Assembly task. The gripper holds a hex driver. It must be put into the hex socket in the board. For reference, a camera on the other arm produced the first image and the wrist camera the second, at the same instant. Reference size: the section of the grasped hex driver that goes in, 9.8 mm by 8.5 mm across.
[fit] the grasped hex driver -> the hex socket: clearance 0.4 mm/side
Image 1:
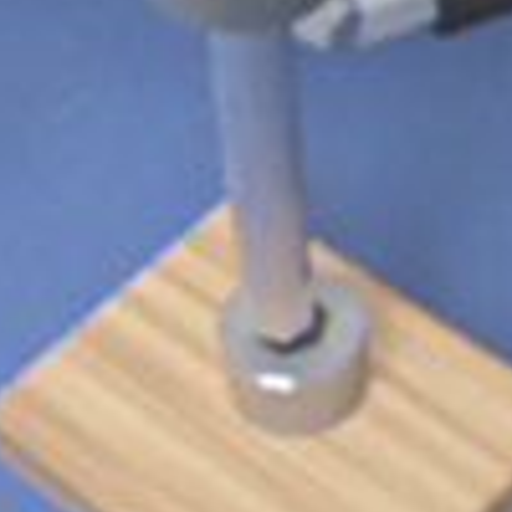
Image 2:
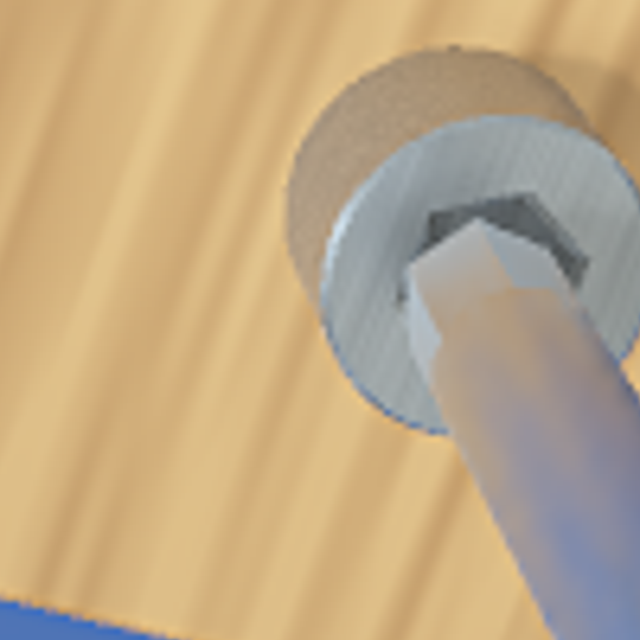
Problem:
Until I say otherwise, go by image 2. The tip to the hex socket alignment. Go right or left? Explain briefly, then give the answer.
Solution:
Tip at (476, 292), hex socket at (492, 282)
Gap along the axis ≈ 3.0 mm
Pushed straight in, it lands at (464, 272)
Its miss has a component of 26.8 px left
Scale that way ≈ 16.74 px/mm
Offset = 26.8 / 16.74 = 1.6 mm
Answer: Right
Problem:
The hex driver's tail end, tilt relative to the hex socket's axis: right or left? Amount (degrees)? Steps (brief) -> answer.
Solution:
Tip at (476, 292)
30 mm back along its center line: (615, 544)
If it were straight, that would be at (617, 527)
The difference has a component of 3.7 px left
At about 19.73 px/mm, that's 3.7 / 19.73 = 0.2 mm
Its tail end leans asin(0.2 / 30) = 0° that way
Answer: 0°
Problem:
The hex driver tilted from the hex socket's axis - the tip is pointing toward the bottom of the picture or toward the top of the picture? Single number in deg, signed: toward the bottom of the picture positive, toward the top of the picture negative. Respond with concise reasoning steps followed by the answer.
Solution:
Tip at (476, 292)
30 mm back along its center line: (615, 544)
If it were straight, that would be at (617, 527)
The difference has a component of 16.3 px toward the bottom of the picture
At about 17.65 px/mm, that's 16.3 / 17.65 = 0.9 mm
Its tail end leans asin(0.9 / 30) = 2° that way, so its tip points toward the top of the picture
Answer: -2
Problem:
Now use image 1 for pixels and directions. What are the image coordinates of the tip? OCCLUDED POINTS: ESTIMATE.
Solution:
(278, 317)
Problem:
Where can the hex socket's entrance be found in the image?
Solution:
(290, 322)
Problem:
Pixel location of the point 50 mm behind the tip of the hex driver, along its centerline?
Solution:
(253, 54)
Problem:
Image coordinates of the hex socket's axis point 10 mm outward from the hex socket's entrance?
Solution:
(284, 275)
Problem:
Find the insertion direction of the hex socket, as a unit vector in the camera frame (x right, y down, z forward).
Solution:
[0.08, 0.66, 0.75]
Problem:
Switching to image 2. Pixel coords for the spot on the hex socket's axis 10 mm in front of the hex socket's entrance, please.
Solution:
(534, 351)
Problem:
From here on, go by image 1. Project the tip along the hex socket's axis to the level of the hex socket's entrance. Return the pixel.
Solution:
(280, 330)
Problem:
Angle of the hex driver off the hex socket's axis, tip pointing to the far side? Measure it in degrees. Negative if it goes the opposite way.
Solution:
1
